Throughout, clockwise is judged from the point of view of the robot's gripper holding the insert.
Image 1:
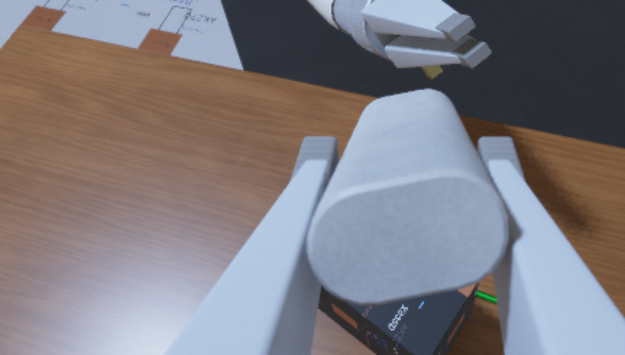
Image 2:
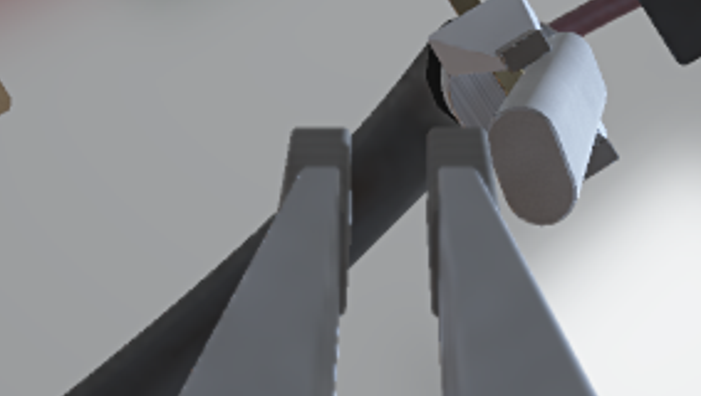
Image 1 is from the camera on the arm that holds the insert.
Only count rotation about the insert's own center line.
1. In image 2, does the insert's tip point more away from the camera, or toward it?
Toward
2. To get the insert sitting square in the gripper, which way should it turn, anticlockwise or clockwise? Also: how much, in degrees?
11.2° clockwise
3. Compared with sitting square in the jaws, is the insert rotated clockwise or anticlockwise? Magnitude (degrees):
11.2° anticlockwise
